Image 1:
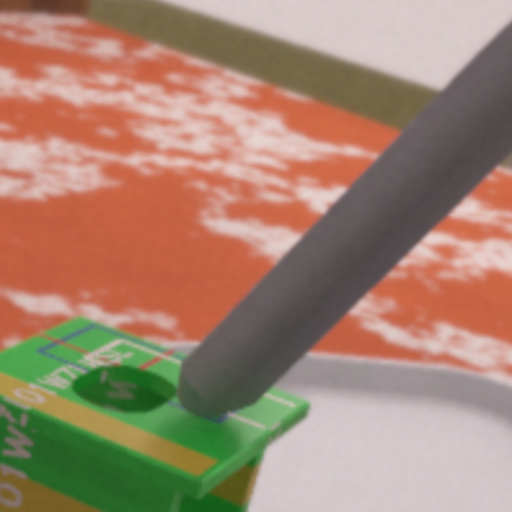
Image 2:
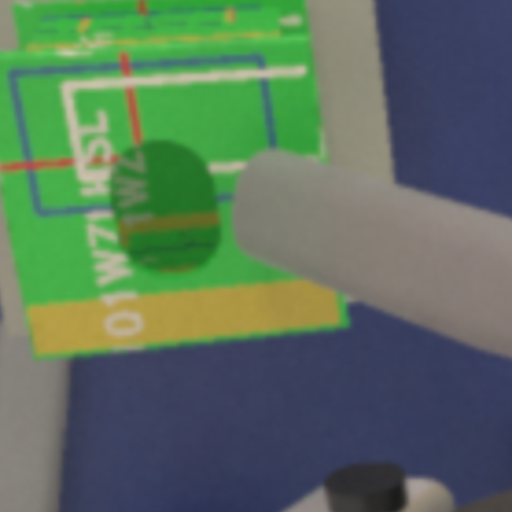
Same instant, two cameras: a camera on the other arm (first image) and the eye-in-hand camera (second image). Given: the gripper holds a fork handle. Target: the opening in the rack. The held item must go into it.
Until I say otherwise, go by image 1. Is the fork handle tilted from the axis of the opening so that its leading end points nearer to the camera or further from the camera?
further
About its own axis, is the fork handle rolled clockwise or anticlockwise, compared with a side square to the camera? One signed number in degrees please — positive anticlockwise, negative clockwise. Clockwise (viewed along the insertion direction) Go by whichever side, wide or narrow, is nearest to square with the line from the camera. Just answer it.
-24
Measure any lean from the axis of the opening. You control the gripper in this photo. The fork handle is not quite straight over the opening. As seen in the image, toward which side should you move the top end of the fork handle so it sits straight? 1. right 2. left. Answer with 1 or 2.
2
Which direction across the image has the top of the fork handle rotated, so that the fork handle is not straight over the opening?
Right
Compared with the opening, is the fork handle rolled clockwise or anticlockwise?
clockwise
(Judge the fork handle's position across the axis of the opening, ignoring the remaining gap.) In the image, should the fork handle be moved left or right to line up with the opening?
Left
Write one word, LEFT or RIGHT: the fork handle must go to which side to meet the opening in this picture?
LEFT
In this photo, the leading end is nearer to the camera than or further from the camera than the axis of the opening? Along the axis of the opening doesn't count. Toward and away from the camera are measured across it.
nearer
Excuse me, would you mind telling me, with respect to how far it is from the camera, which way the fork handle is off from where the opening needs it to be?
Too near the camera
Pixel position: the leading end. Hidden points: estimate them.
(198, 402)
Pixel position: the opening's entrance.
(124, 388)
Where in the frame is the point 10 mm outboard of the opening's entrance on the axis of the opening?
(142, 316)
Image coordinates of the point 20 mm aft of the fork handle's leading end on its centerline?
(306, 293)
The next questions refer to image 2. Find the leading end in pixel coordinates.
(253, 199)
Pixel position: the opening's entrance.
(165, 210)
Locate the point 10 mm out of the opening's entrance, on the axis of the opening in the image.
(161, 234)
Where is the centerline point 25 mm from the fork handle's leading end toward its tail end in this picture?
(361, 237)
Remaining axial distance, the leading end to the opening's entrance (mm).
1.5 mm
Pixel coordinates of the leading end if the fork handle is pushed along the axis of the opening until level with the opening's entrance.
(253, 196)
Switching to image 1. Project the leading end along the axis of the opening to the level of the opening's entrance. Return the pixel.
(195, 413)
